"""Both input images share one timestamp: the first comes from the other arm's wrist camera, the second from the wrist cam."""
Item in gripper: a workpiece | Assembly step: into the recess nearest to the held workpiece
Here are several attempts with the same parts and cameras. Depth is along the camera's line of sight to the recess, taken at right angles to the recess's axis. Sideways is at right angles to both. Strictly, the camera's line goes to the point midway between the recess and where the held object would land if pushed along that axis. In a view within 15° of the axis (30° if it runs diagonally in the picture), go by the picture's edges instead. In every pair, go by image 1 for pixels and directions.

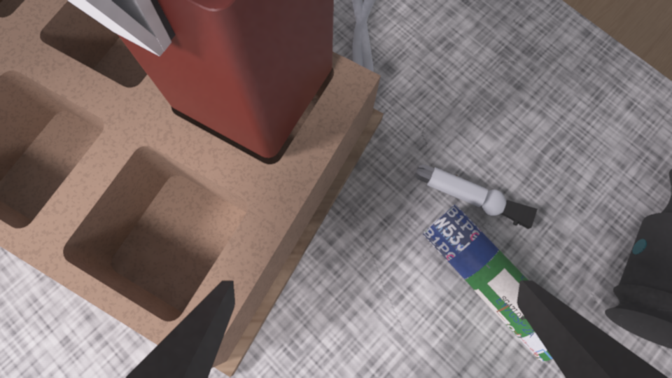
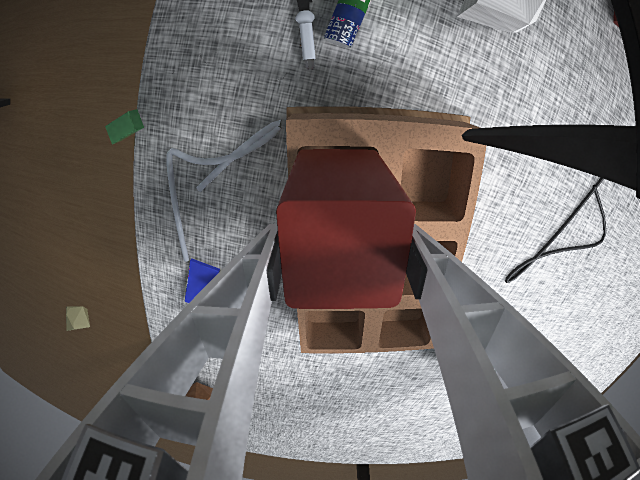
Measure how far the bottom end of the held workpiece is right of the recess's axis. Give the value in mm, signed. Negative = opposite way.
0.0
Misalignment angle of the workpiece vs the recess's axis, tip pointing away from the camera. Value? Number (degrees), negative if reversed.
0.0
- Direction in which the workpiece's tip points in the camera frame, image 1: [-0.02, 0.28, 0.96]

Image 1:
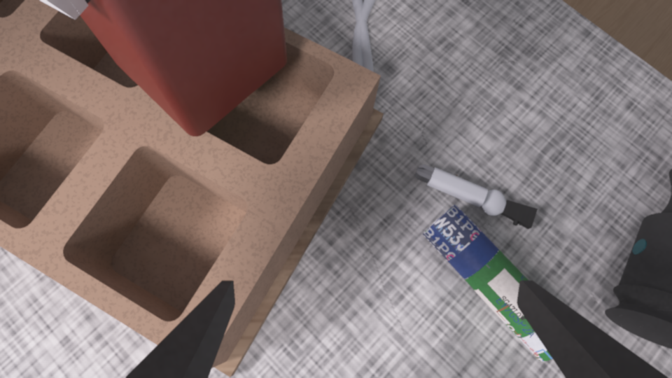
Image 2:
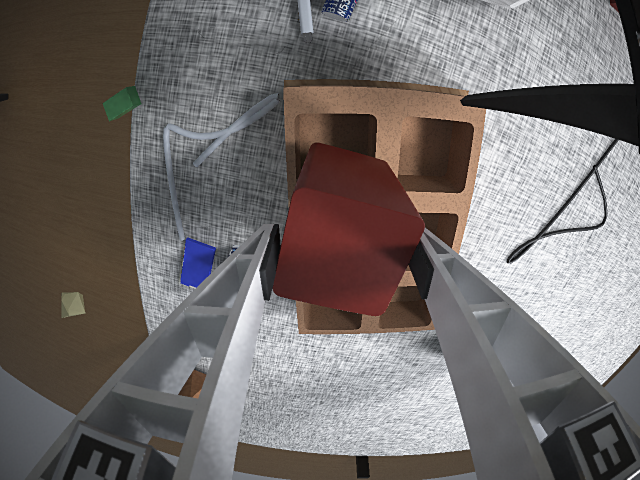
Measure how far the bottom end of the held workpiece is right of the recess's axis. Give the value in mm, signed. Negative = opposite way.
-13.1
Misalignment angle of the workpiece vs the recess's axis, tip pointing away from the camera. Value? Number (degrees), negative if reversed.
-0.1
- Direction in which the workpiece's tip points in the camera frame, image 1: [-0.06, 0.30, 0.95]

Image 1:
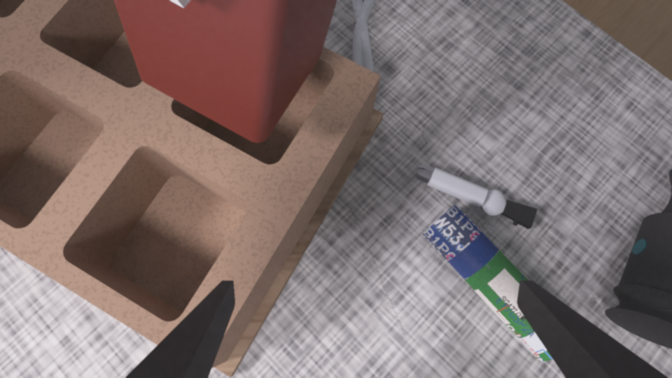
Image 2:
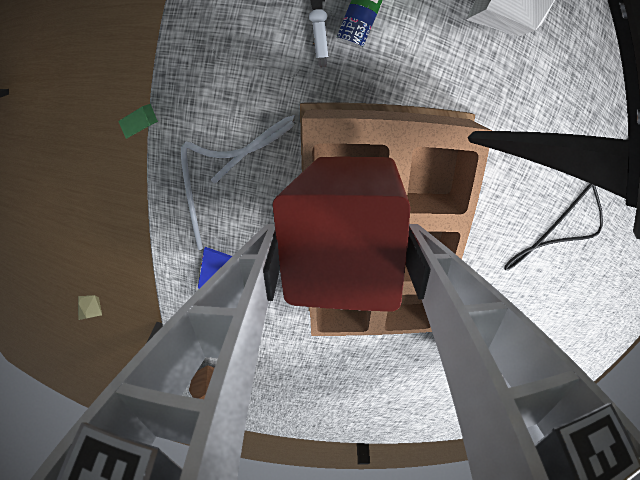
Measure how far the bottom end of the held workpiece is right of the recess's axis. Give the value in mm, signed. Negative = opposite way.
-3.0
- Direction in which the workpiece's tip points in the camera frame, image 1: [-0.22, 0.34, 0.92]

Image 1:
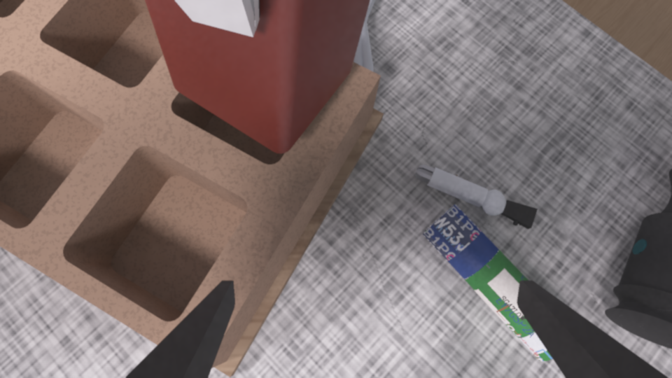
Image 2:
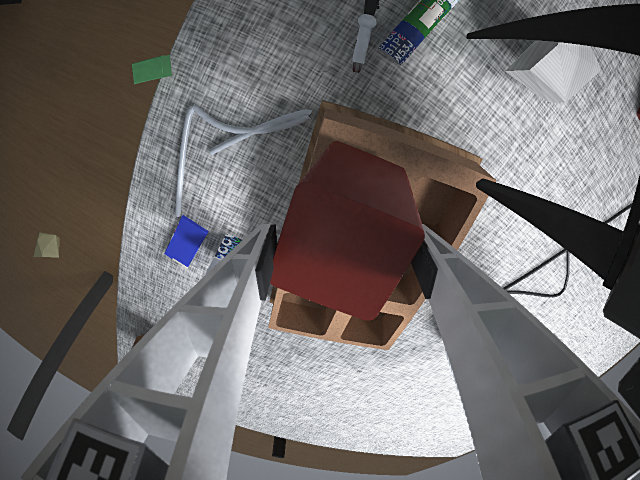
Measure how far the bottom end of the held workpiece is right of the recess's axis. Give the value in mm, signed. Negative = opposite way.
5.3
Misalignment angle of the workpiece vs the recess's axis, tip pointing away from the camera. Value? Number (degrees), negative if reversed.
-4.2
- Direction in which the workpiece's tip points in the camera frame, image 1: [-0.14, 0.38, 0.91]

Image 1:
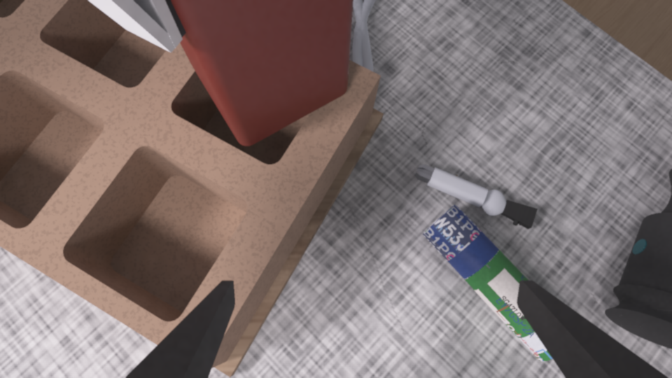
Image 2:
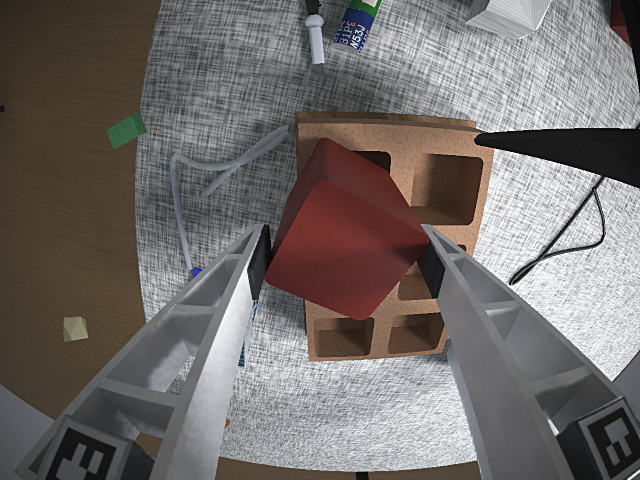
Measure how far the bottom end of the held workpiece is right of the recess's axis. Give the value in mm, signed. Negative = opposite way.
6.4
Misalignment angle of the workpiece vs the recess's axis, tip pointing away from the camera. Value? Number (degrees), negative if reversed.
-2.2
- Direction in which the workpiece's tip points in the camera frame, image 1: [-0.01, 0.32, 0.95]

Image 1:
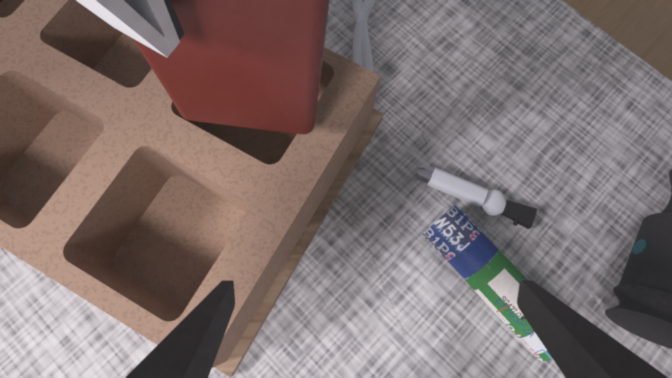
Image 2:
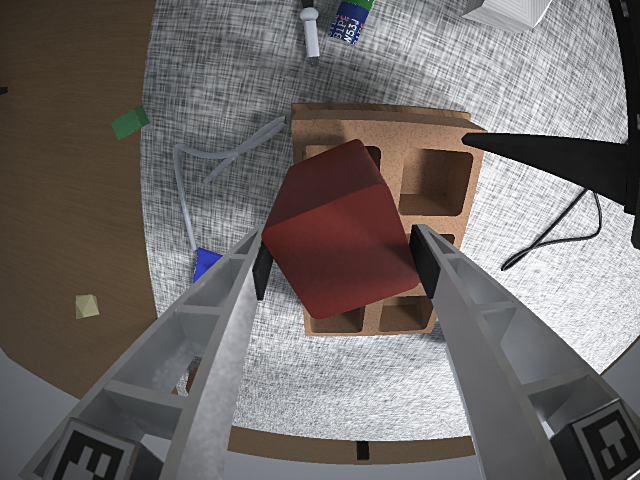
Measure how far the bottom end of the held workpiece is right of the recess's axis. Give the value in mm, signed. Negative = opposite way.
2.9
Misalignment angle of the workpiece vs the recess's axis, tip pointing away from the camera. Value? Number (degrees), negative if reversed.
3.5
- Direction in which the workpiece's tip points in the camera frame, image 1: [-0.09, 0.24, 0.97]
